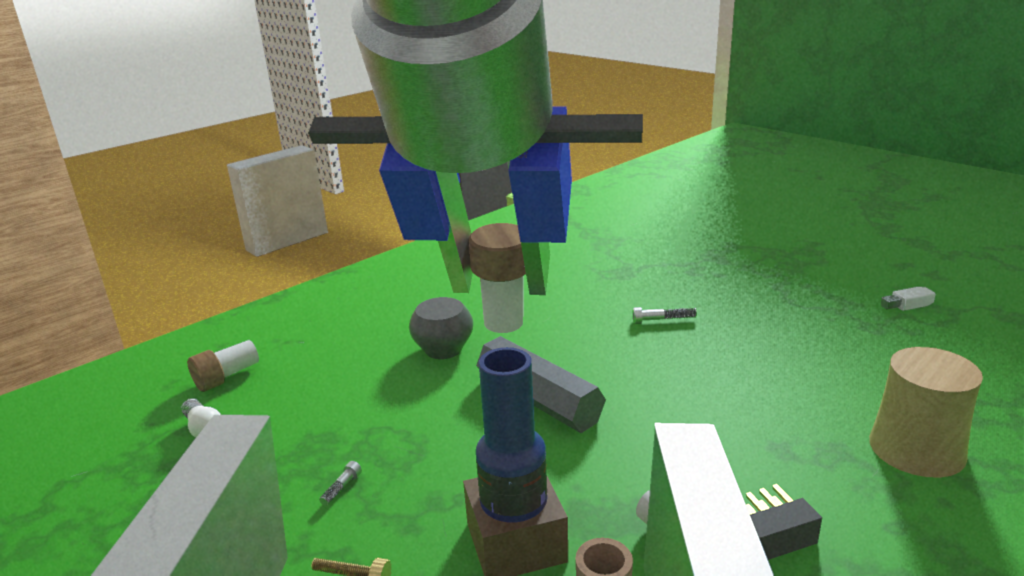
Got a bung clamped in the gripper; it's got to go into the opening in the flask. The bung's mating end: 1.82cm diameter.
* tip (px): (503, 322)
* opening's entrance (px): (505, 360)
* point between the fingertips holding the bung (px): (502, 273)
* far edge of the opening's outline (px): (504, 349)
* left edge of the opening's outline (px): (483, 361)
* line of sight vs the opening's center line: 58°
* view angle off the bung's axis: 58°
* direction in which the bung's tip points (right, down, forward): [0.03, 0.87, 0.50]
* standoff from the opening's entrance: 18 mm
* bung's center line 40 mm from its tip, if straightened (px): (498, 238)
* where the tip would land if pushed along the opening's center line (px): (505, 357)
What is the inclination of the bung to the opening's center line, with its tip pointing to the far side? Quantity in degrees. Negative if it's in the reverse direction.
3
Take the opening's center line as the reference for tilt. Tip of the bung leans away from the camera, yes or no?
Yes
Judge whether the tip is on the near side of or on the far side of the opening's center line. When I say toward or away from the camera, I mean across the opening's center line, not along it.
far side
